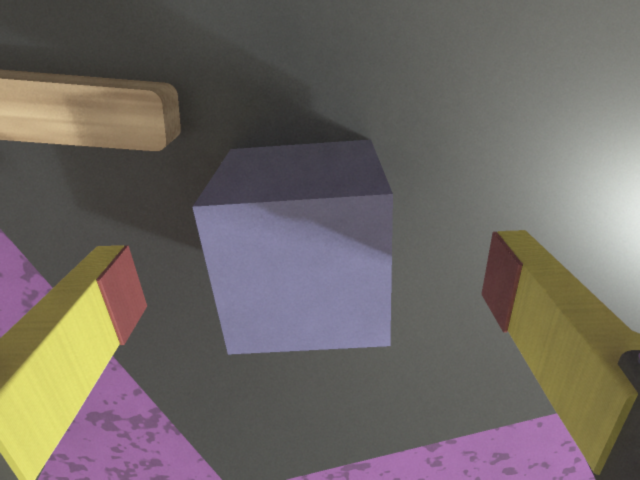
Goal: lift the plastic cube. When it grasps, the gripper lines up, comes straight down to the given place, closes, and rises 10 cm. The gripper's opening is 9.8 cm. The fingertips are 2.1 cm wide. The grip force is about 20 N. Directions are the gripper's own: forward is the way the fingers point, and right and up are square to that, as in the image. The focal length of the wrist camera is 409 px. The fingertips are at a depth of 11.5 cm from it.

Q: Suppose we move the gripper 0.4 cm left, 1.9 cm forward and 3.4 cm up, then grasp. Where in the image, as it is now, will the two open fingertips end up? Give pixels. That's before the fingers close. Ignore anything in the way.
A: (120, 142) and (466, 127)

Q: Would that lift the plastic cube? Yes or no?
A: No
